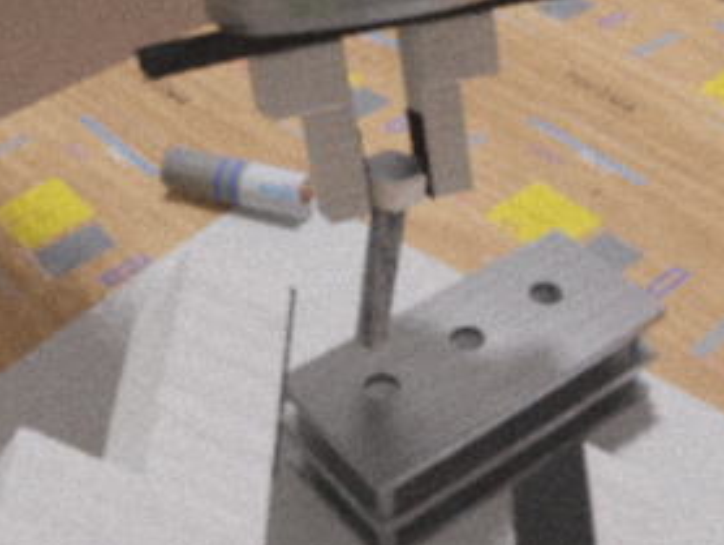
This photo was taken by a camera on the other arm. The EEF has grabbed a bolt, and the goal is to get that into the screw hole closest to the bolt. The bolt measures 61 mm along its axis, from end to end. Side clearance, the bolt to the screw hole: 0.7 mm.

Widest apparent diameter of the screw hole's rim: 38 px
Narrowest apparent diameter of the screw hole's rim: 27 px
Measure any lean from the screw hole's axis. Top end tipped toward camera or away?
away
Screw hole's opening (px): [381, 386]
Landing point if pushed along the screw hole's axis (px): [371, 371]
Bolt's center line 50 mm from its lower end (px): [390, 200]
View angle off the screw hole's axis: 43.1°
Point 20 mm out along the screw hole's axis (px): [380, 338]
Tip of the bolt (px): [370, 340]
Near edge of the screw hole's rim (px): [382, 400]
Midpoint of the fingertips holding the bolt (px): [396, 202]
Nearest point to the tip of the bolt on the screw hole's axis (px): [380, 354]
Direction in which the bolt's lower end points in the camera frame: [-0.13, 0.73, 0.67]
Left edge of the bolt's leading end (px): [354, 339]
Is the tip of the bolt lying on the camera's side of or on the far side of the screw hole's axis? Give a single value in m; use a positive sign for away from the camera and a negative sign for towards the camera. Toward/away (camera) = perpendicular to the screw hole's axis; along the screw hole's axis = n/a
0.0062
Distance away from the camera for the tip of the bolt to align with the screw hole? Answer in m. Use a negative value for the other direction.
-0.0062
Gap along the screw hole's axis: 0.0135 m
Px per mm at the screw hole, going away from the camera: 2.4
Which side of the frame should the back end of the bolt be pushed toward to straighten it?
Left
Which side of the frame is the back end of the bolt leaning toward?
Right
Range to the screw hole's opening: 33.5 cm
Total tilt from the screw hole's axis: 8.1°
